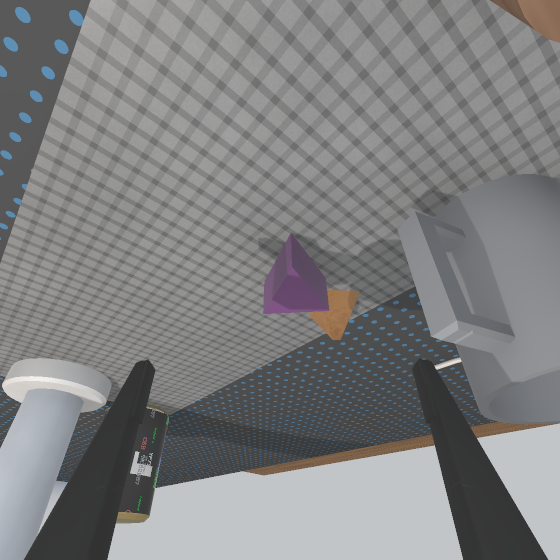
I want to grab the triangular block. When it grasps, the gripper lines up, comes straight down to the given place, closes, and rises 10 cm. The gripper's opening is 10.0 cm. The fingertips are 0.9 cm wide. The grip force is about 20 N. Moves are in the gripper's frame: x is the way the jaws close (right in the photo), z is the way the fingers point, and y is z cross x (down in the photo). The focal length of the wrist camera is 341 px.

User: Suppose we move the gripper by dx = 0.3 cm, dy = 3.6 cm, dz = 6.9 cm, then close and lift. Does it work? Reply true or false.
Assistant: true

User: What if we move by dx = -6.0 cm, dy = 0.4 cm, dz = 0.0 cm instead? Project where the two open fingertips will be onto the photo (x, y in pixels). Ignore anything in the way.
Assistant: [3, 369] and [257, 368]

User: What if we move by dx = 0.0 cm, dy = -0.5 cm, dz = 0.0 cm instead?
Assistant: [148, 358] and [418, 357]

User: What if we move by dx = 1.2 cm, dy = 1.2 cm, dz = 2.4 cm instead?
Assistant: [200, 326] and [420, 325]

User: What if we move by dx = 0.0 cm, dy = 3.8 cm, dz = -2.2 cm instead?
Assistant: [166, 452] and [401, 451]

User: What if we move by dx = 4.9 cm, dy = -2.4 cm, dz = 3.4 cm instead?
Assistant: [279, 253] and [537, 252]

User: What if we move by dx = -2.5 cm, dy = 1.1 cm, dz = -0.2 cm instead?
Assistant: [99, 380] and [345, 379]

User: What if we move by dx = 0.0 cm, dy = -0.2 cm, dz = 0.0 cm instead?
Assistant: [151, 362] and [416, 361]
